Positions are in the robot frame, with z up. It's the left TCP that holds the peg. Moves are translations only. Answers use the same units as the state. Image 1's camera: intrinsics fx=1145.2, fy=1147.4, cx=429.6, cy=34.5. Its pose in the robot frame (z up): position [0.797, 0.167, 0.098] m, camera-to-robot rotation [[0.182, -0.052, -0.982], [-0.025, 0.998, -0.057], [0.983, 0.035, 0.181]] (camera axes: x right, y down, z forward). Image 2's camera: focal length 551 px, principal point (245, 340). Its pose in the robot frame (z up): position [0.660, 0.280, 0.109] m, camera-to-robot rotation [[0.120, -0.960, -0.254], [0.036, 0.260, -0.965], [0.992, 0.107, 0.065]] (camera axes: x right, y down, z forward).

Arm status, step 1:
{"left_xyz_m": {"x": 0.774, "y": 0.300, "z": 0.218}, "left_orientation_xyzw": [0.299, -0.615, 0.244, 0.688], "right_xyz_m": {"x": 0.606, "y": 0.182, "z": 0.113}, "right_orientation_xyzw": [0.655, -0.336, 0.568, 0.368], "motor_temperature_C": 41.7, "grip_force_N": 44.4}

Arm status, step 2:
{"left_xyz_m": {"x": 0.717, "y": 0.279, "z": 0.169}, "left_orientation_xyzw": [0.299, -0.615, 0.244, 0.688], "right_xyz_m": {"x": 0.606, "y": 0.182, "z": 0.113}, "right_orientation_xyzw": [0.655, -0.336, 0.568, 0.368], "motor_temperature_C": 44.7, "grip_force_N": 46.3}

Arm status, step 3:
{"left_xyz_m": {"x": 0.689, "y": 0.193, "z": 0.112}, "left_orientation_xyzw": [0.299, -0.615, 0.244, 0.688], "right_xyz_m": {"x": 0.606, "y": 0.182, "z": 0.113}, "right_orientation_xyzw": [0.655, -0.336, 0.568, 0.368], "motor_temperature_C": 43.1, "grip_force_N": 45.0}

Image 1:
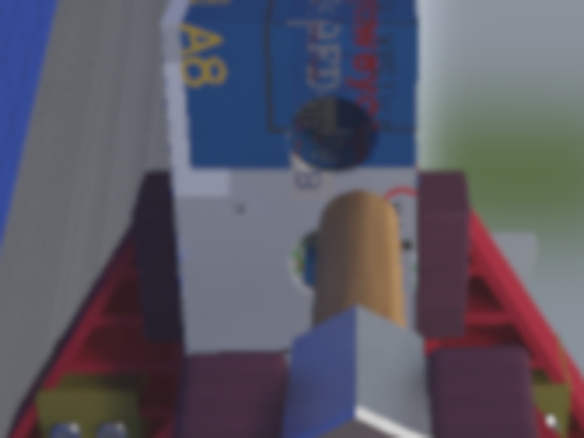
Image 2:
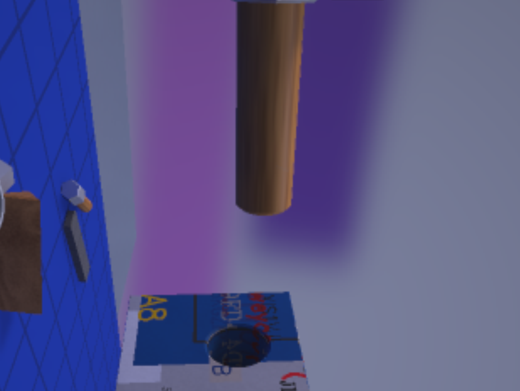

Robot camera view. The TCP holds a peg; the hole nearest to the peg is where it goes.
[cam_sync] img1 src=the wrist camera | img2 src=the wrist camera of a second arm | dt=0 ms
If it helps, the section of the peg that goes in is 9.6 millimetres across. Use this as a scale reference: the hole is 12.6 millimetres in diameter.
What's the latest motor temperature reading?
43.1 C

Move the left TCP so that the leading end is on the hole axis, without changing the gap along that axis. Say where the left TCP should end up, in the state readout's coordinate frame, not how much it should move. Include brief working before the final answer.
Now at {"x": 0.689, "y": 0.193, "z": 0.112}
Move by {"x": -0.002, "y": 0.003, "z": -0.004}
x: 0.689 - 0.002 = 0.687
y: 0.193 + 0.003 = 0.196
z: 0.112 - 0.004 = 0.108
So: {"x": 0.687, "y": 0.196, "z": 0.108}

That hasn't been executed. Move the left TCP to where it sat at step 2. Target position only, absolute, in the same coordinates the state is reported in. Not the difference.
{"x": 0.717, "y": 0.279, "z": 0.169}
